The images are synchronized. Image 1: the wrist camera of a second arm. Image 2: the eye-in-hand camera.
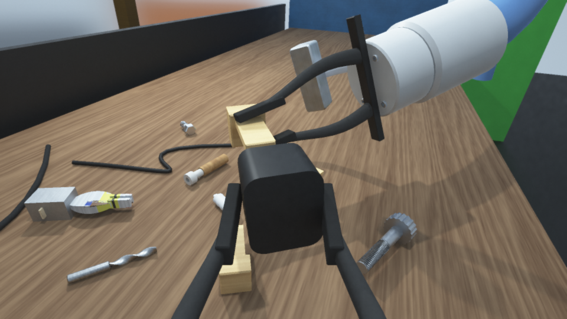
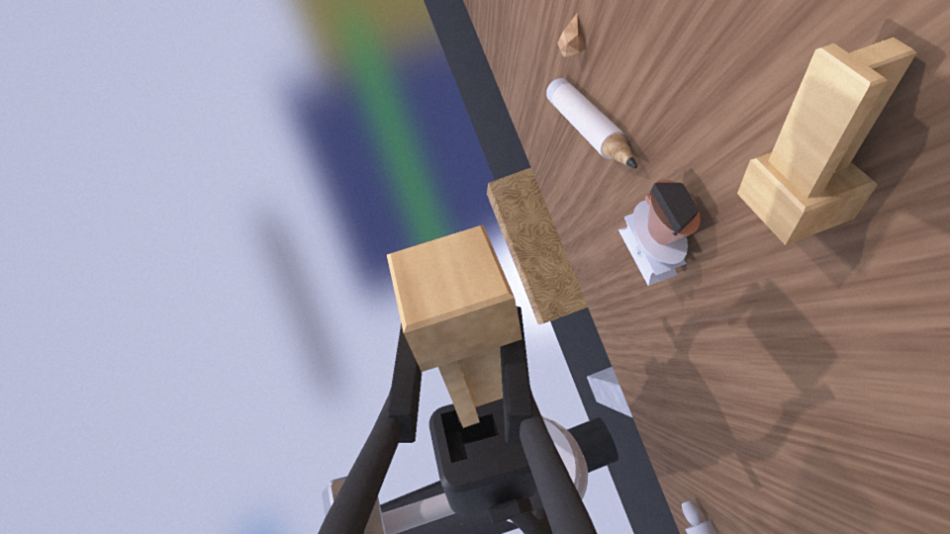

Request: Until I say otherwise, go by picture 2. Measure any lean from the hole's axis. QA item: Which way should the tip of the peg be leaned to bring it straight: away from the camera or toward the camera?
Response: The tip should be leaned 4° away from the camera.
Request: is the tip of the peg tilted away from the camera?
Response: no
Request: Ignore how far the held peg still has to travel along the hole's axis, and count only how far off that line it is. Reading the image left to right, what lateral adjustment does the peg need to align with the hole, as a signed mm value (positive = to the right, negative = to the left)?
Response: -6.0 mm
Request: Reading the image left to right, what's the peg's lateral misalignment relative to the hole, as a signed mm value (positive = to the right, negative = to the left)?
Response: +6.0 mm
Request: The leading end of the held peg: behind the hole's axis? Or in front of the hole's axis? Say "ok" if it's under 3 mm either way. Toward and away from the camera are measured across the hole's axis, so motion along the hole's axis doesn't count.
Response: ok
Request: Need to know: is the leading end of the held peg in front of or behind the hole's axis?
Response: In front
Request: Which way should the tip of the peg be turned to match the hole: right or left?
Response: Left
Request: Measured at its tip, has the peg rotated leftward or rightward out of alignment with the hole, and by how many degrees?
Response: Rightward, 5°
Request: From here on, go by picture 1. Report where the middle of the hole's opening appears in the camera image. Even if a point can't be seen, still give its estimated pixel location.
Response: [265, 171]
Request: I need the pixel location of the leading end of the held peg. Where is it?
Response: [261, 156]
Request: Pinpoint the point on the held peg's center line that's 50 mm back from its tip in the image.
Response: [245, 124]
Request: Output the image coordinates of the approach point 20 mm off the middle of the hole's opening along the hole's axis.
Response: [259, 155]
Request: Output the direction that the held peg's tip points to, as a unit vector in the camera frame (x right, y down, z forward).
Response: [0.28, 0.47, -0.83]
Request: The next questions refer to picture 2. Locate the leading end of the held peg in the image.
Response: [483, 393]
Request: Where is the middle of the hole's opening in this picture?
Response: [470, 430]
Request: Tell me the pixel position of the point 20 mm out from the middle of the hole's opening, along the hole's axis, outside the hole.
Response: [466, 407]
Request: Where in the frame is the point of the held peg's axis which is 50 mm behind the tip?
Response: [451, 291]
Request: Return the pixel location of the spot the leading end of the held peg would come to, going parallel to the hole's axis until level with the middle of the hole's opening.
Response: [488, 432]
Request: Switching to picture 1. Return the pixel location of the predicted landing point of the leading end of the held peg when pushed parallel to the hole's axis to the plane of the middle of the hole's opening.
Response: [270, 181]
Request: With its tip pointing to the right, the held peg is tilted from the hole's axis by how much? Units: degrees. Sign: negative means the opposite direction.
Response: 3
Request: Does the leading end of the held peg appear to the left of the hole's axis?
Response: No
